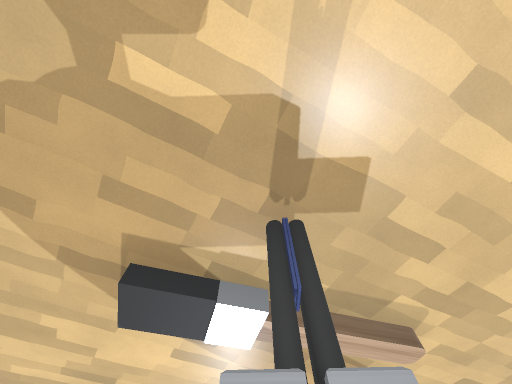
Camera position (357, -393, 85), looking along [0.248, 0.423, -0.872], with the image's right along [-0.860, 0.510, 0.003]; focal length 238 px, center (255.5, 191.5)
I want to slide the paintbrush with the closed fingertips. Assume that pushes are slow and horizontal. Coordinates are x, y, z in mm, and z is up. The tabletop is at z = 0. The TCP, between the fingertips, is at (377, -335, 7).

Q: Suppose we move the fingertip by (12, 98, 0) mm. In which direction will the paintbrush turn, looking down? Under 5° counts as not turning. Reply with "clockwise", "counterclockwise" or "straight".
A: clockwise
